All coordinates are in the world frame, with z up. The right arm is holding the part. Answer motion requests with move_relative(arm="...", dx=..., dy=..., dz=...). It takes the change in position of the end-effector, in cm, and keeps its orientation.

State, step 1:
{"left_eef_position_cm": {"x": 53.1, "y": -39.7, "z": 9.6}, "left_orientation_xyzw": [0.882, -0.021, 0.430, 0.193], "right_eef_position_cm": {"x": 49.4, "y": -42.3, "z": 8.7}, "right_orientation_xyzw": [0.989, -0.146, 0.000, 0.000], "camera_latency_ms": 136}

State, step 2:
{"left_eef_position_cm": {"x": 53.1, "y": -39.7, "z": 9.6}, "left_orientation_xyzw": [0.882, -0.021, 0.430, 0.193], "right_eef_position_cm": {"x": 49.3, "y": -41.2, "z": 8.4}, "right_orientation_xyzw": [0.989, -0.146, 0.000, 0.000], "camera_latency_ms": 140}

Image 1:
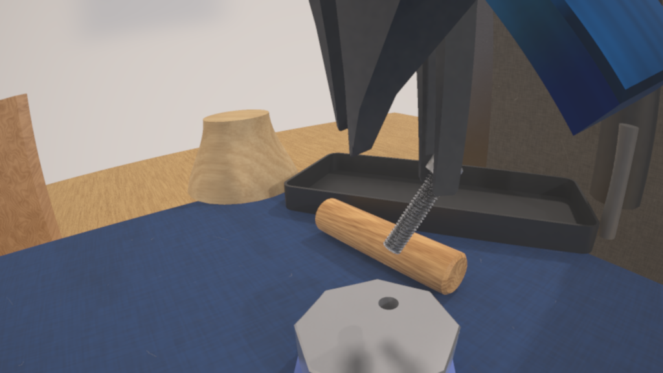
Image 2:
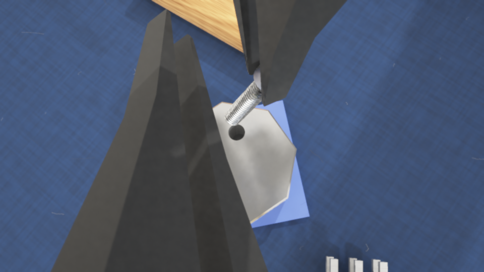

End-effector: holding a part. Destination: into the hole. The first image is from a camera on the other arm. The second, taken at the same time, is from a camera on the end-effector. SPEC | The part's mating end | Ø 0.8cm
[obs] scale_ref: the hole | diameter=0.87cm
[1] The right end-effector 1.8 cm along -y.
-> move_relative(arm="right", dx=0.0, dy=-1.8, dz=0.0)
